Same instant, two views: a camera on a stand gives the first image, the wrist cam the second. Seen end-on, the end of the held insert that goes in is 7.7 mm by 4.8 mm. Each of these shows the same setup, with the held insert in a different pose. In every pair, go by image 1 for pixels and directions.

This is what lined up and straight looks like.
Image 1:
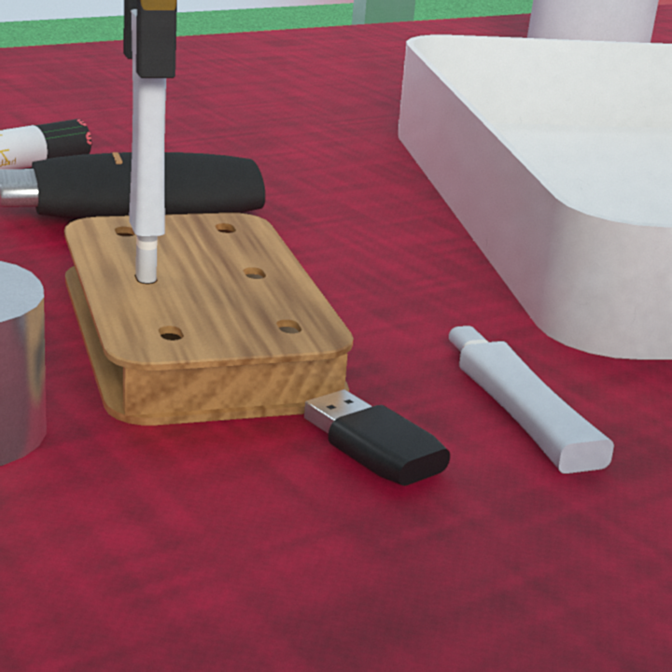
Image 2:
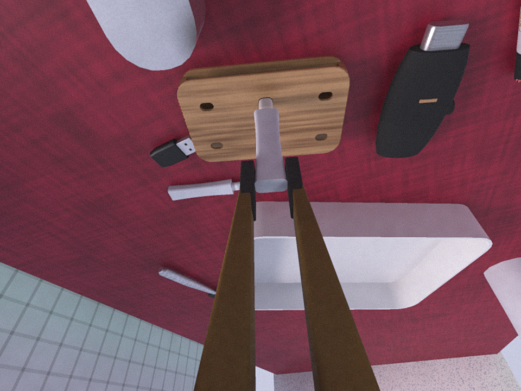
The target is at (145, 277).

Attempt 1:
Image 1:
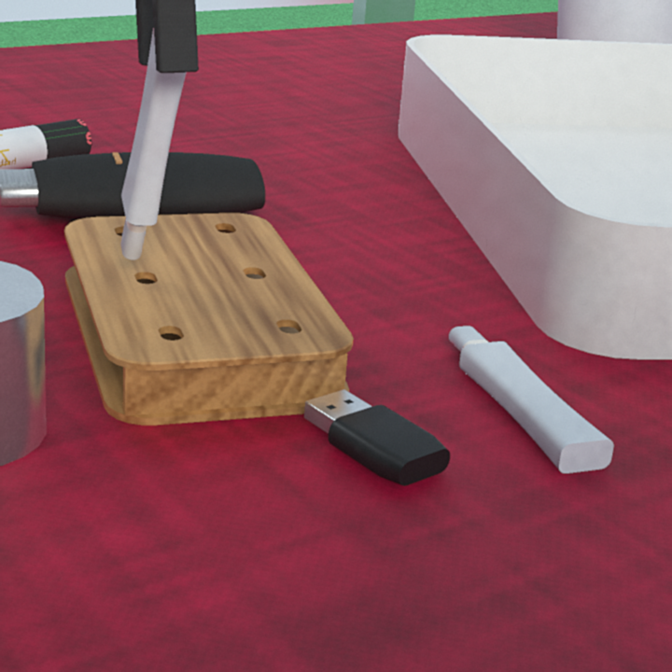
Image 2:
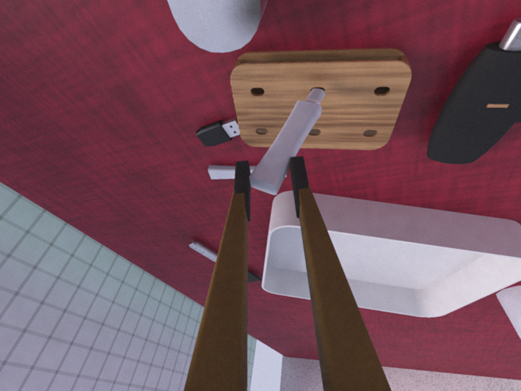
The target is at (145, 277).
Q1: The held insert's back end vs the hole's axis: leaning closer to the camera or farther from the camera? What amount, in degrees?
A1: 19° closer
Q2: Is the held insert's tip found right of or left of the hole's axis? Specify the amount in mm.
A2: 4.0 mm left
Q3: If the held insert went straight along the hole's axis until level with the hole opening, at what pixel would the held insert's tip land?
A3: (130, 278)

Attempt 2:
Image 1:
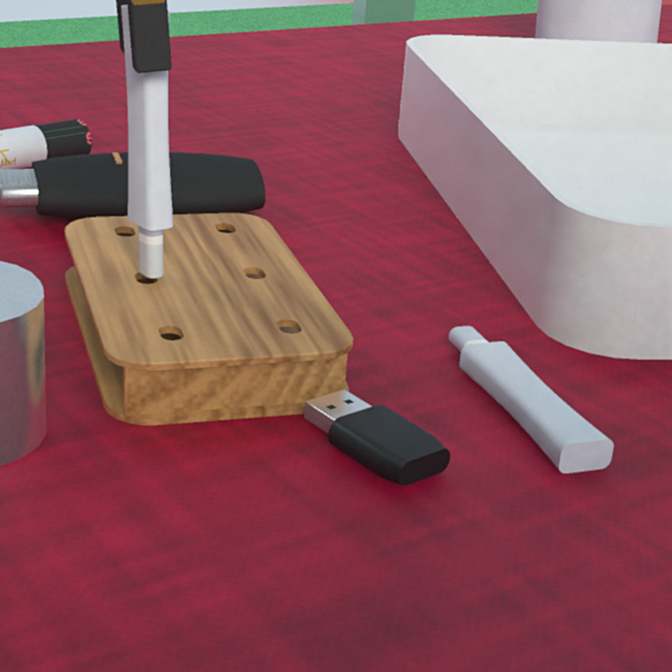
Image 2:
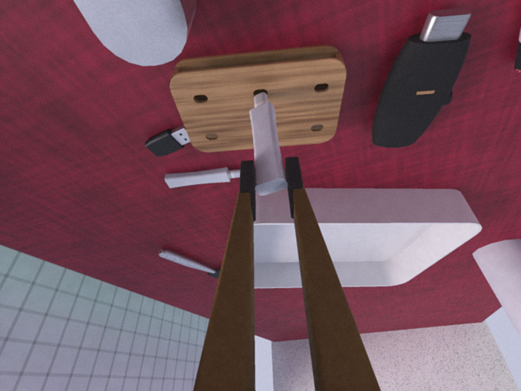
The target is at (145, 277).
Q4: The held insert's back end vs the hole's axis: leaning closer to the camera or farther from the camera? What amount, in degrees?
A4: 2° farther
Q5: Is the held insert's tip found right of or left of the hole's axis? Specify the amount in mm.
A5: 1.4 mm right
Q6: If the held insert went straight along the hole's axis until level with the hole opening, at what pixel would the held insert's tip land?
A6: (151, 277)

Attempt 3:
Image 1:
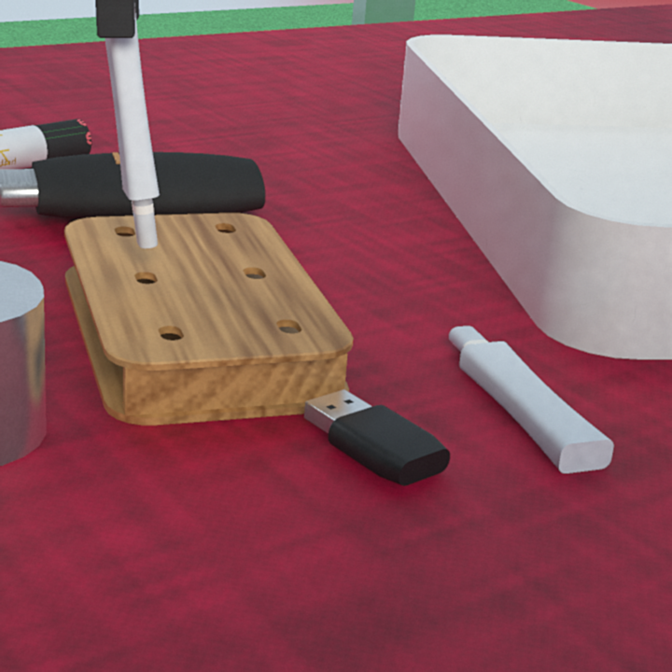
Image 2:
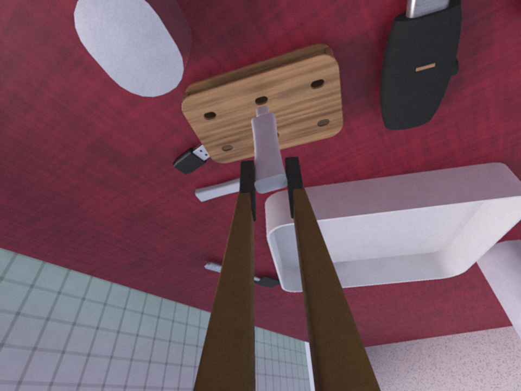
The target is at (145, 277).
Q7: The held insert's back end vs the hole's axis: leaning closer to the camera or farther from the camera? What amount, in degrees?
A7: 2° farther
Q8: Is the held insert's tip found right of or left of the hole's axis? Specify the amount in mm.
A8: 0.2 mm right
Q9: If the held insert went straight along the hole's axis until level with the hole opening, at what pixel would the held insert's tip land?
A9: (146, 277)

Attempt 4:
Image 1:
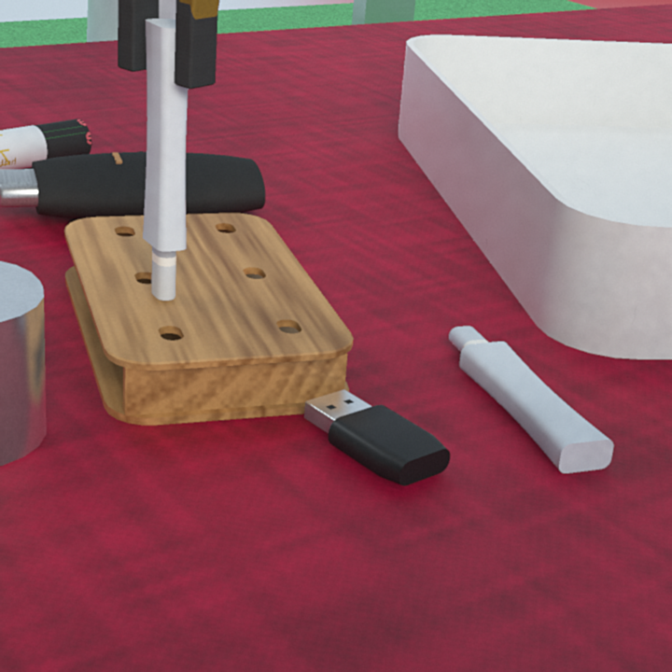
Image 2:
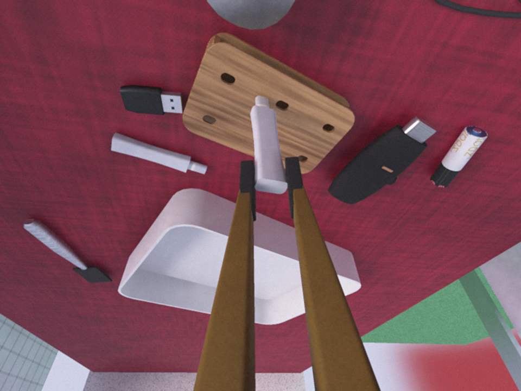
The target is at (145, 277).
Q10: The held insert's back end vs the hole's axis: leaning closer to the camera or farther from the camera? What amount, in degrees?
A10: 3° farther
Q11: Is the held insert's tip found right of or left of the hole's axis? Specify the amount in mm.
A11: 4.5 mm right
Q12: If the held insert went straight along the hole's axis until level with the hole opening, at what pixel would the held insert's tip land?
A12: (163, 296)

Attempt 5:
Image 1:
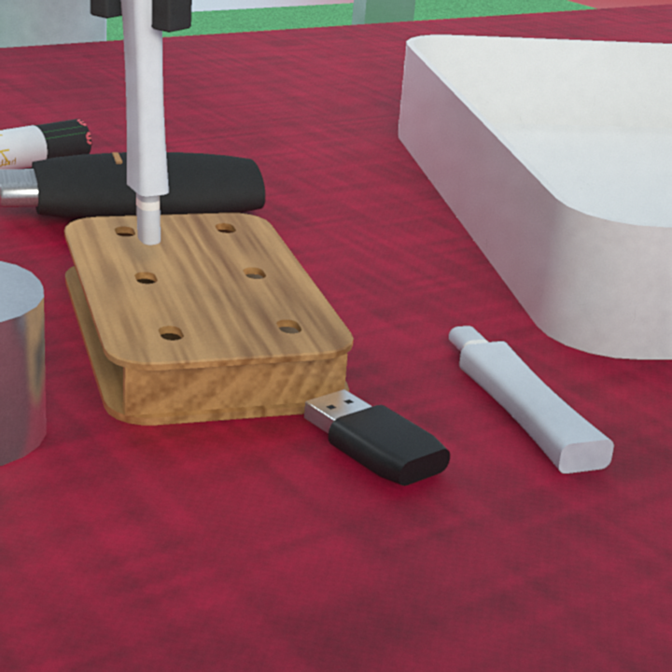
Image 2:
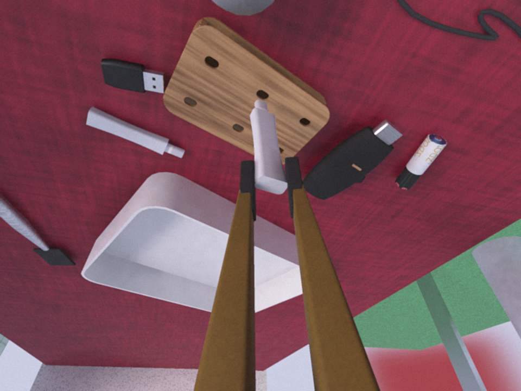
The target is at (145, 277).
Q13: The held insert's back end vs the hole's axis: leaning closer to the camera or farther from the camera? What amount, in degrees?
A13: 1° farther
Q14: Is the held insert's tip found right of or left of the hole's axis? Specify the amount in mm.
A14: 0.7 mm right
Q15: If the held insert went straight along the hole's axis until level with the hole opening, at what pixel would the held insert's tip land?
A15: (148, 279)
